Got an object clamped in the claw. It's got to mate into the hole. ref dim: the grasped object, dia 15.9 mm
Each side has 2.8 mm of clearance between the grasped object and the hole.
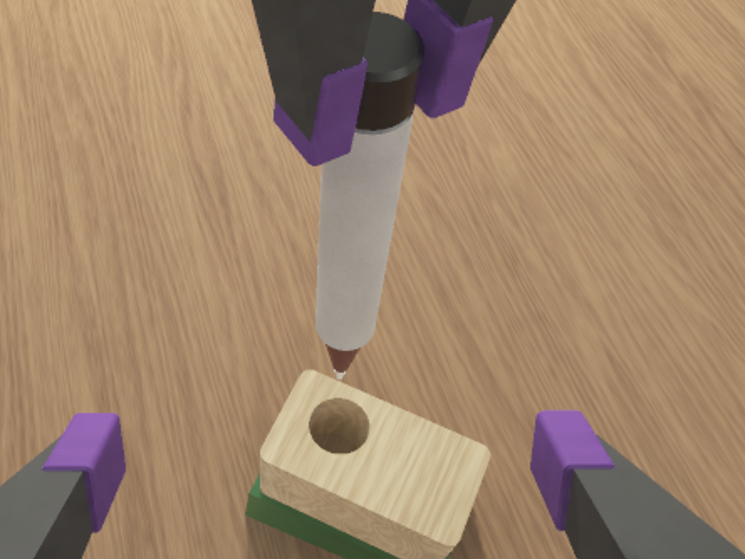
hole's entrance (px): [339, 425]
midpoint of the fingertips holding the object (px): [371, 113]
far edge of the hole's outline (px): [344, 398]
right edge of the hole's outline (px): [369, 432]
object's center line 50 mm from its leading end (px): [348, 290]
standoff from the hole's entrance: 40.3 mm
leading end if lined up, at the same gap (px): [351, 372]
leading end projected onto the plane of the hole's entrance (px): [329, 430]
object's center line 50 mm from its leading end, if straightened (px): [357, 284]
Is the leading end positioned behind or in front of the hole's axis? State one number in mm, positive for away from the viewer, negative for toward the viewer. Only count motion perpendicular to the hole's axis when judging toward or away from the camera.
-2.5
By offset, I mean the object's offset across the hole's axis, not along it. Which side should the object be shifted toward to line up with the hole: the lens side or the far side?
the far side
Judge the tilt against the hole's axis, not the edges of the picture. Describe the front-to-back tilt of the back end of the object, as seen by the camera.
Leaning toward the camera
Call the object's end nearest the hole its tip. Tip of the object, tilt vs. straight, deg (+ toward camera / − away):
-2°
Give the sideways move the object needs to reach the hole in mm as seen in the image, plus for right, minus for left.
+3.2 mm
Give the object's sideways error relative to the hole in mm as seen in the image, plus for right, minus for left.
-3.2 mm
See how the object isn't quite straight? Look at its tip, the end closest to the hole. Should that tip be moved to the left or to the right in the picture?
Left
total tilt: 3°
